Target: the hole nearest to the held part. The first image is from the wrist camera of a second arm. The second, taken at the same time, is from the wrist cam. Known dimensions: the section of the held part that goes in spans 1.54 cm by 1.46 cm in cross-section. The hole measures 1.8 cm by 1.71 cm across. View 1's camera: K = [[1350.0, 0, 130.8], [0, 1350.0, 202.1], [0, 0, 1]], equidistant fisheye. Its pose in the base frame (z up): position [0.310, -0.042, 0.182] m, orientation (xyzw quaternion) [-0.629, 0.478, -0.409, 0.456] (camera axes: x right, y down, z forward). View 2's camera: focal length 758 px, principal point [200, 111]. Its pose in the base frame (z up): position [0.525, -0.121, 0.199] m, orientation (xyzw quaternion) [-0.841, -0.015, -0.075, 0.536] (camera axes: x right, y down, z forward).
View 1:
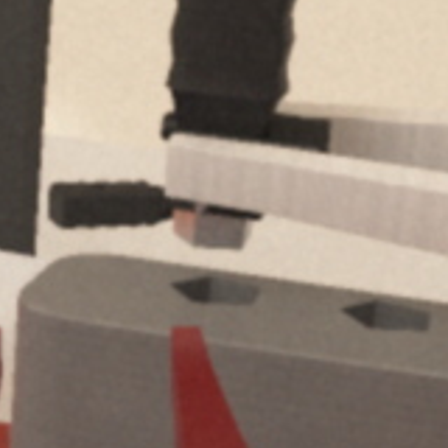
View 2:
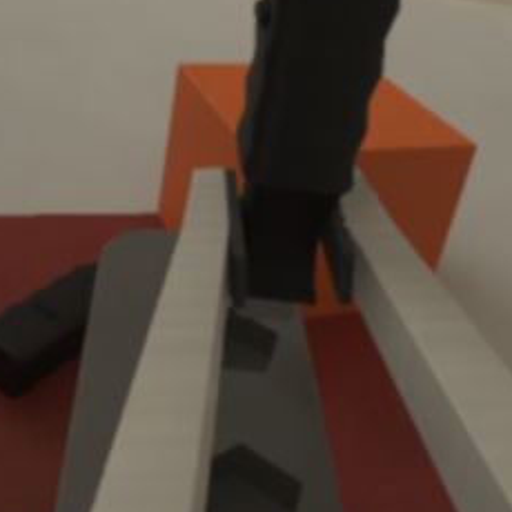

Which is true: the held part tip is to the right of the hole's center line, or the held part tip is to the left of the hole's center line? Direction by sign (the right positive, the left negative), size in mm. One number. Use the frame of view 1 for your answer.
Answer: -2

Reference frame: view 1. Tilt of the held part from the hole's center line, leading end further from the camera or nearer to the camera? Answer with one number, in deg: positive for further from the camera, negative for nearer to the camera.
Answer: 0

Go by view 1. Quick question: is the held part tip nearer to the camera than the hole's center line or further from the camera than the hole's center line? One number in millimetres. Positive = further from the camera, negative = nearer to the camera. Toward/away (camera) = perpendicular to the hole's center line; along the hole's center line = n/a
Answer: 4

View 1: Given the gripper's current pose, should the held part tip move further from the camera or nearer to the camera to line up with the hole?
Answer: nearer

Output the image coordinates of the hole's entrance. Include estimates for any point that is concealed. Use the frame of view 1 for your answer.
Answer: [217, 290]

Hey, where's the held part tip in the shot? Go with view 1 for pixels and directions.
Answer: [213, 239]

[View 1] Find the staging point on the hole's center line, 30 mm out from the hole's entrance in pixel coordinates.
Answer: [233, 135]

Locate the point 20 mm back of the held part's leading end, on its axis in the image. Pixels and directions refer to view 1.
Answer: [223, 136]

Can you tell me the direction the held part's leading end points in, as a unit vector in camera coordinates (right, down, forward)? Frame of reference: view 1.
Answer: [-0.08, 0.97, 0.25]

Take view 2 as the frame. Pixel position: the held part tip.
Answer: [260, 296]

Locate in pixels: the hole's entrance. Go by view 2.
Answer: [233, 339]

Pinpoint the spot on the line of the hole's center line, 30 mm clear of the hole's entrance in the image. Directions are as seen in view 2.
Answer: [261, 201]

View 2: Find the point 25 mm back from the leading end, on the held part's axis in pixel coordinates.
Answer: [286, 178]

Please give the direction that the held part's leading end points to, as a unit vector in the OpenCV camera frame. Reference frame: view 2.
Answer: [-0.14, 0.90, 0.41]

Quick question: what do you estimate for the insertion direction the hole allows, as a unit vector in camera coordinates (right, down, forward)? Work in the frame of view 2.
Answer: [-0.14, 0.90, 0.41]

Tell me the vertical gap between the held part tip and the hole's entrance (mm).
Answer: 9

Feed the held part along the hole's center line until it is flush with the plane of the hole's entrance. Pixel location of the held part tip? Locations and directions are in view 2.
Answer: [252, 333]

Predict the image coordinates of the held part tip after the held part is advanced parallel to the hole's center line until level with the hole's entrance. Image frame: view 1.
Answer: [209, 283]
